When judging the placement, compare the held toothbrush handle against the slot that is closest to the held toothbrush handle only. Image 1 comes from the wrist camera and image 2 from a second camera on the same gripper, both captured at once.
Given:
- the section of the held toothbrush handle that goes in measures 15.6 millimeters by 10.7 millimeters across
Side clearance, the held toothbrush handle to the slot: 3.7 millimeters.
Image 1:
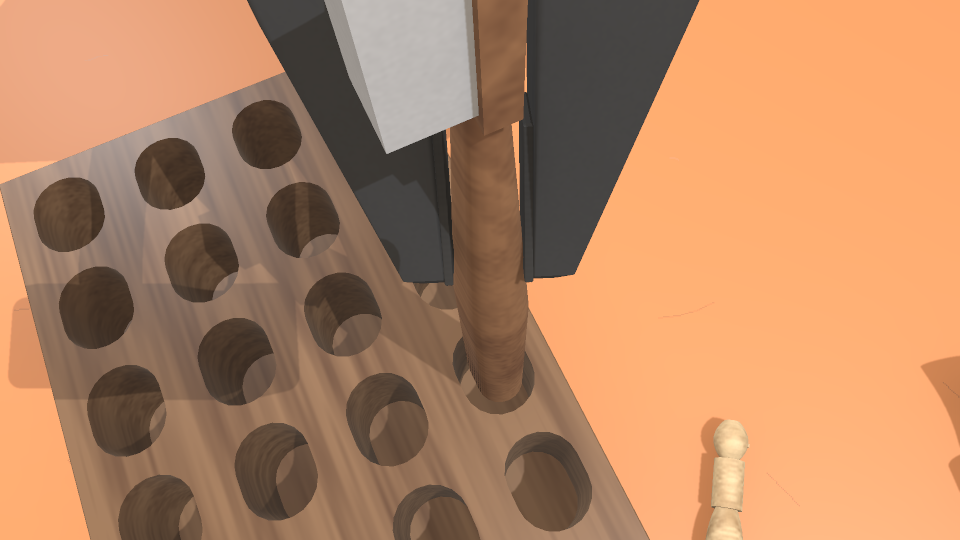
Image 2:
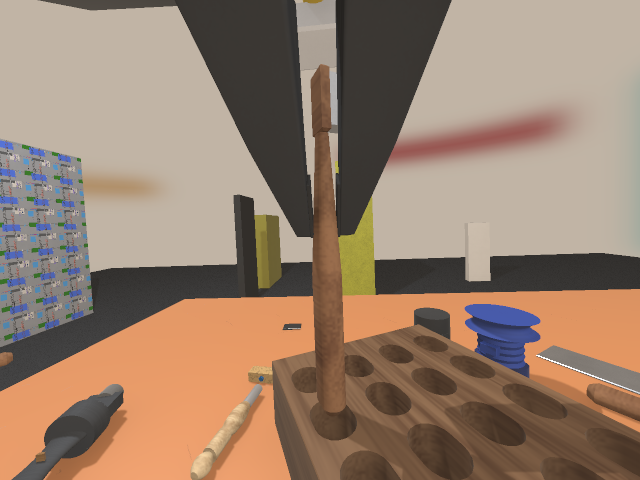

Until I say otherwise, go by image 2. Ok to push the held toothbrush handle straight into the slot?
Yes. It's lined up and straight, so slide it straight in.
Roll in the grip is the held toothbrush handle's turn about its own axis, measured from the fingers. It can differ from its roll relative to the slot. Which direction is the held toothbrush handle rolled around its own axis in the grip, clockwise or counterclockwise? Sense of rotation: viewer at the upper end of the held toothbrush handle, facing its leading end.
Counterclockwise
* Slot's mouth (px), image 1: [493, 368]
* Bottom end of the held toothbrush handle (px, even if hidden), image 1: [495, 374]
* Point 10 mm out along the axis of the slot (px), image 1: [493, 358]
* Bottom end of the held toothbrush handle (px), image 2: [331, 408]
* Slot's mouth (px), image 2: [332, 417]
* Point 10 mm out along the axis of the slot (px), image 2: [331, 394]
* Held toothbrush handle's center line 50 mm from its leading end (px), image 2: [327, 295]
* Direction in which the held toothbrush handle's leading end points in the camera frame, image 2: [0.04, 1.00, 0.04]
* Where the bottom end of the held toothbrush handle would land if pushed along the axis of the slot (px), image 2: [331, 413]
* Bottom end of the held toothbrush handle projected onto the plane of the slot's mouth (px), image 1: [495, 376]
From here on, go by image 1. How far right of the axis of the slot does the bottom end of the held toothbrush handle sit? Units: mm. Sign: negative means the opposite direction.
0
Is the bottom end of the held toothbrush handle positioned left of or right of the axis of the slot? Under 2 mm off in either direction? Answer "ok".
ok
